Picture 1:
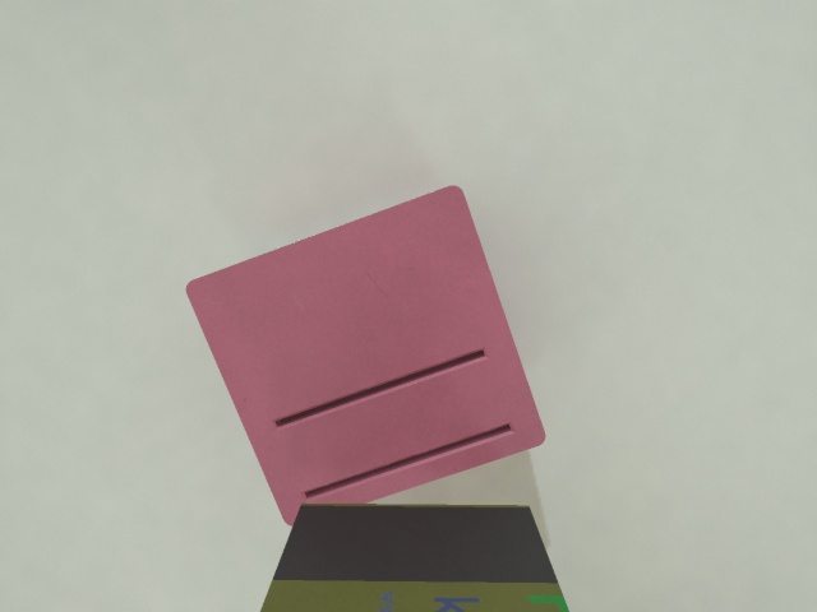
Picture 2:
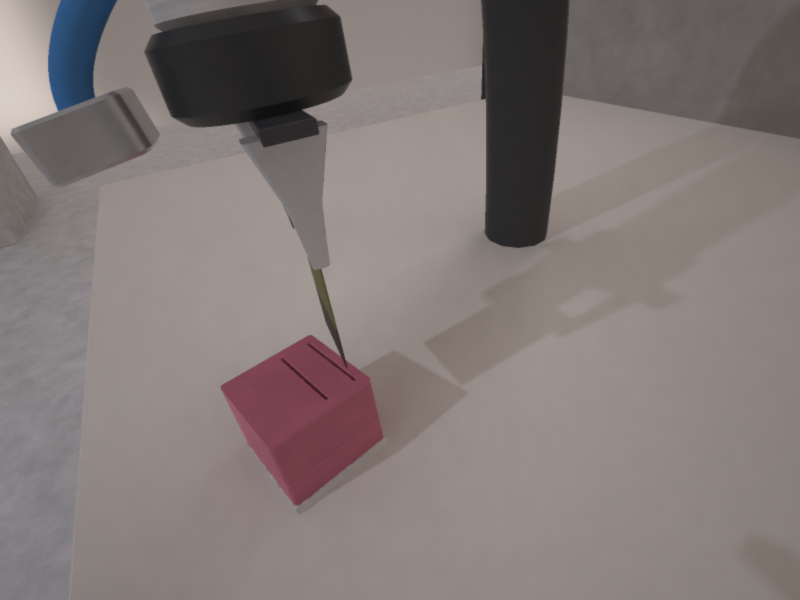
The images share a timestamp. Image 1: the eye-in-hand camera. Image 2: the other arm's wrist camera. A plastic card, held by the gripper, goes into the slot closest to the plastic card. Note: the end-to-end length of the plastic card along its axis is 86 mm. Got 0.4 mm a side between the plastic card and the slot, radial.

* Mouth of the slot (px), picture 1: (406, 463)
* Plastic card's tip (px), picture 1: (415, 505)
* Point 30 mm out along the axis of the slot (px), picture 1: (404, 528)
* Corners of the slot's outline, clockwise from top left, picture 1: (306, 493), (507, 425), (509, 432), (308, 499)
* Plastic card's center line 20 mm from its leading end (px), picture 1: (415, 555)
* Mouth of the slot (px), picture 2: (330, 360)
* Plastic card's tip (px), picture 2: (335, 343)
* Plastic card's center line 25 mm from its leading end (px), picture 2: (327, 311)
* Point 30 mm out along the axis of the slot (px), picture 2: (318, 322)
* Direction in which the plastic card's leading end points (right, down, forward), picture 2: [0.13, 0.83, 0.54]
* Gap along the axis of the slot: 9.0 mm
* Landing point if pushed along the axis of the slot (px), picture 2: (338, 354)
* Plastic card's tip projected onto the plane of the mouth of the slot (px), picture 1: (415, 487)

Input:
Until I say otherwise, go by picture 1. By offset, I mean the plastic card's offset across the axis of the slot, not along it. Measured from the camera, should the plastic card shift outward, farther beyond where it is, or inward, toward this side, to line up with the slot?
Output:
Inward

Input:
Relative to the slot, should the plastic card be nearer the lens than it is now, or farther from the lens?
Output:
Nearer

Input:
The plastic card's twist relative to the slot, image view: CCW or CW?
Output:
CW

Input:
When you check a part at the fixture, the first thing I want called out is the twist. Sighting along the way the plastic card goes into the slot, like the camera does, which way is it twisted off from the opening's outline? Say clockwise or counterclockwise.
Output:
clockwise

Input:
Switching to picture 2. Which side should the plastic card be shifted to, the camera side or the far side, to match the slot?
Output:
The camera side, 2.6 mm.

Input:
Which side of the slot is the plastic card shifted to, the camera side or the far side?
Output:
The far side, 2.6 mm.
